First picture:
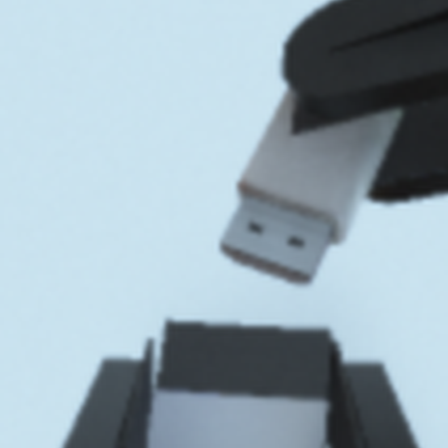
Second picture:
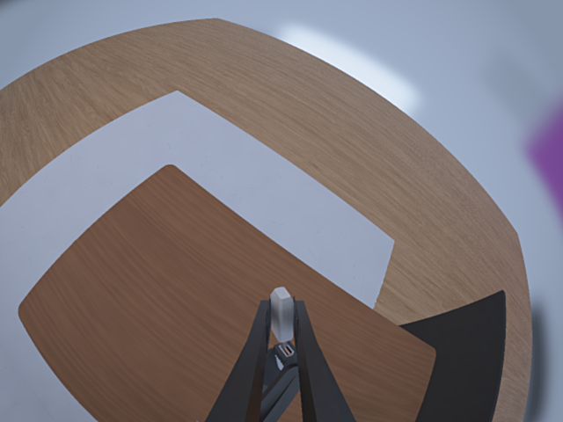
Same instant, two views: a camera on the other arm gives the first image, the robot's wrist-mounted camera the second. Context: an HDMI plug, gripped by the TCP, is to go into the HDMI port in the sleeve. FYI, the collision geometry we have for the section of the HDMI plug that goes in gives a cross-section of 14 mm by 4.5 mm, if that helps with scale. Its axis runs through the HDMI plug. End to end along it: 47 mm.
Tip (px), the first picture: (264, 267)
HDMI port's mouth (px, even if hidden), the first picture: (252, 342)
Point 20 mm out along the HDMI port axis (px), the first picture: (265, 217)
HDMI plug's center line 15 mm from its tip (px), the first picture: (305, 183)
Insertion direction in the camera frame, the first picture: [-0.10, 0.74, -0.67]
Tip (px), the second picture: (281, 340)
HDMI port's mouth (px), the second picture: (286, 349)
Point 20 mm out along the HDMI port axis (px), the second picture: (282, 328)
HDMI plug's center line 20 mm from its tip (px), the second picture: (281, 323)
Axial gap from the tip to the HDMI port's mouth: 10.4 mm
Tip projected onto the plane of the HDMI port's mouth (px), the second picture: (283, 351)
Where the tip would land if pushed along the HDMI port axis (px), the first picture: (257, 335)
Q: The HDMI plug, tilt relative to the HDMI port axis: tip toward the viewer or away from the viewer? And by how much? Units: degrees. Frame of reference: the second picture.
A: 17 deg away
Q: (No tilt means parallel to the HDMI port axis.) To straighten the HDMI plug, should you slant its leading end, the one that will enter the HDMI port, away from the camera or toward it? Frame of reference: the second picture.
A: toward
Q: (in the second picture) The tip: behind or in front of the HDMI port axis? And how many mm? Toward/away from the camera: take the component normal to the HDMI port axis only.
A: 1.7 mm in front
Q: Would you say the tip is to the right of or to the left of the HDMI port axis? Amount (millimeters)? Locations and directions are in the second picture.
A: 2.4 mm left
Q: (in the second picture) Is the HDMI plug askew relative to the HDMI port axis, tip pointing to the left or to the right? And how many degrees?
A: 7 deg left
